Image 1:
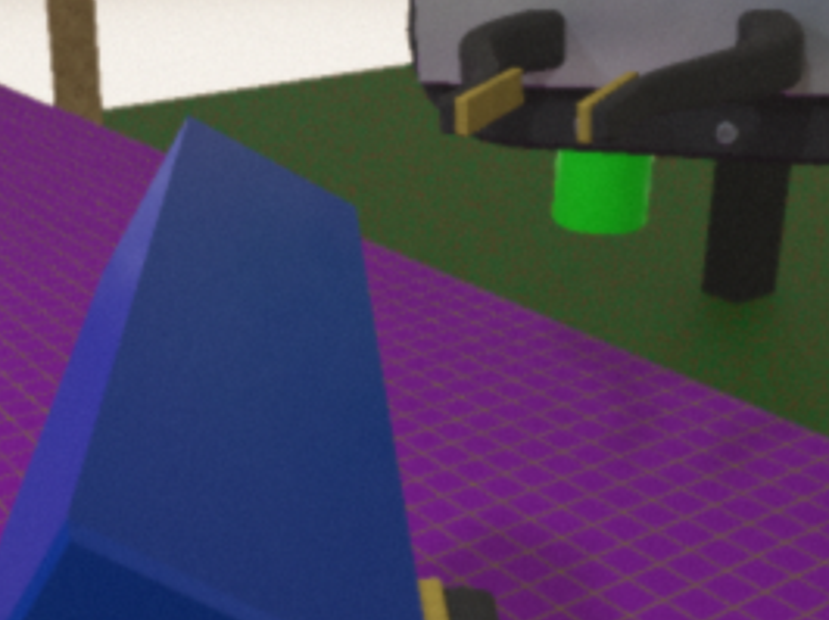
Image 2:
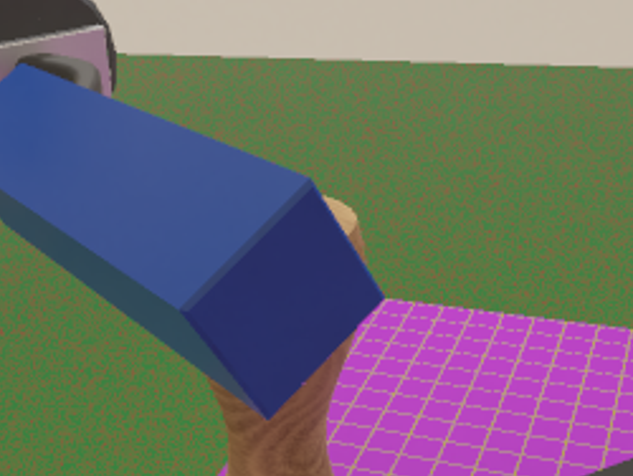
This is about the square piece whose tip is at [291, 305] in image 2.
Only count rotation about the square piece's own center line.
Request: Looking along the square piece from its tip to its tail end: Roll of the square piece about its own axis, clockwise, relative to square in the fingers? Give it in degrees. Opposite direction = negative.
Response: -30
